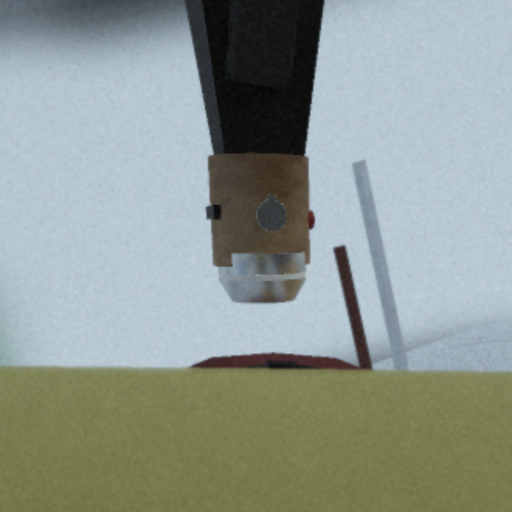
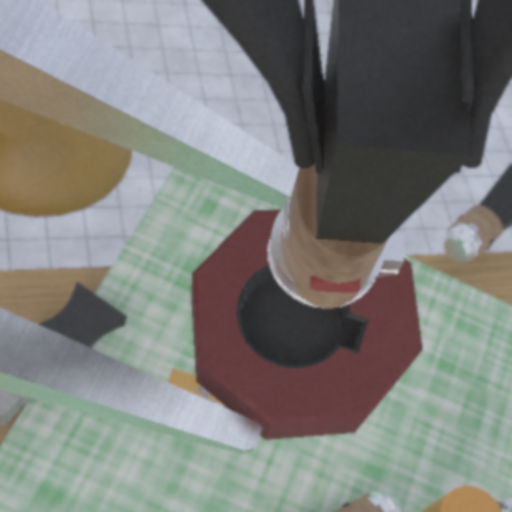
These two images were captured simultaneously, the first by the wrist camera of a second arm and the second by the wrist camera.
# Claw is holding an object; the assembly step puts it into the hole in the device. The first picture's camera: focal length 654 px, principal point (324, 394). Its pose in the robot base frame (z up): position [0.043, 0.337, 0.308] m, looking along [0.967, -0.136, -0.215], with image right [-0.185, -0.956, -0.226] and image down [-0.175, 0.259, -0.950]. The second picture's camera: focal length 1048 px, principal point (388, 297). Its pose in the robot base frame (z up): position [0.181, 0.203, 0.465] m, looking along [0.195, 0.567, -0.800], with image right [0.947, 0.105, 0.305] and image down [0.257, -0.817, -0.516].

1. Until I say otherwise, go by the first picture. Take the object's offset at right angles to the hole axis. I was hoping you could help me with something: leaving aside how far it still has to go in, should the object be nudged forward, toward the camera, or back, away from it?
forward
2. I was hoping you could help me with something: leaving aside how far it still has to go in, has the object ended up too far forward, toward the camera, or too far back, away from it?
back
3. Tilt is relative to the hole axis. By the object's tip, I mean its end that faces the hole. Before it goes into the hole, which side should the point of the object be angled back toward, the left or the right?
It should be angled back toward the left.
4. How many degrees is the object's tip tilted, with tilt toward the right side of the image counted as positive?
2°
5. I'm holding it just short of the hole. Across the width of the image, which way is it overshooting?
To the left.
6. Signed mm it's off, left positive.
4.7 mm
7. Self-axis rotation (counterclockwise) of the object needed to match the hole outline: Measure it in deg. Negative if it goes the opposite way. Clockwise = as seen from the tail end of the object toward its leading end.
-16
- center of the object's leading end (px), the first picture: (263, 299)
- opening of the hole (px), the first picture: (282, 373)
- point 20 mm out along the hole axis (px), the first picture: (282, 294)
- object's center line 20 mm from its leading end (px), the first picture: (260, 216)
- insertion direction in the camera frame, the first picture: [-0.02, 0.97, 0.26]
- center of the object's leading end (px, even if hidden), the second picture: (320, 265)
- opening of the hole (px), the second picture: (294, 313)
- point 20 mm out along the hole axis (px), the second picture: (305, 280)
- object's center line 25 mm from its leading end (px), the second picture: (341, 211)
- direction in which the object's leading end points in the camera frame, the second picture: [-0.21, 0.35, 0.91]
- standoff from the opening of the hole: 18.4 mm
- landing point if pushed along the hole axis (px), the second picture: (308, 296)
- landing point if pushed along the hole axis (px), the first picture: (263, 372)
